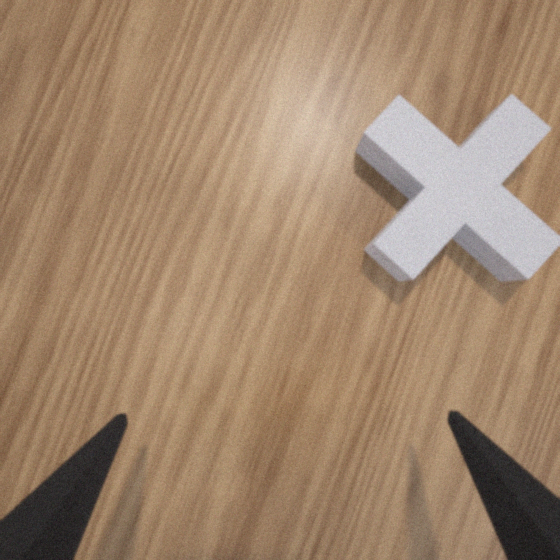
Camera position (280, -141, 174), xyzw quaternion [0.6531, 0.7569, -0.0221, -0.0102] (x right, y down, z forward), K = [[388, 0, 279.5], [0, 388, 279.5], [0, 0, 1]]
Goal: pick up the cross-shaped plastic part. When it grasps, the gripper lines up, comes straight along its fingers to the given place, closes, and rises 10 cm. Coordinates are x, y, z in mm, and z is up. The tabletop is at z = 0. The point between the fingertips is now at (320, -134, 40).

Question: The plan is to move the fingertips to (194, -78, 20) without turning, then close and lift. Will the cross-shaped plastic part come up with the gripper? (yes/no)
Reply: no

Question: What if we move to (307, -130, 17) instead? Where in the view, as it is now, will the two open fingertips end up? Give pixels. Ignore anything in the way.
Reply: (166, 370) and (438, 368)
